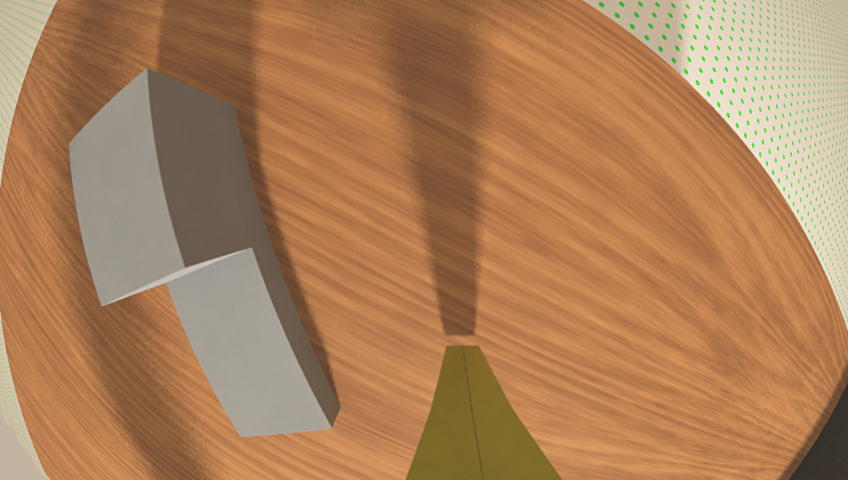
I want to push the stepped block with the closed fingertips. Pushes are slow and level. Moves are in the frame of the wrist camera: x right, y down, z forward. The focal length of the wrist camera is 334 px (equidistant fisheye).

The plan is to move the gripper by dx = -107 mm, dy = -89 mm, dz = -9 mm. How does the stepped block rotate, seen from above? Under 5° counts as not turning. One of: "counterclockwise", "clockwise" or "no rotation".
counterclockwise

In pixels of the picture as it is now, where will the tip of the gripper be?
(208, 133)
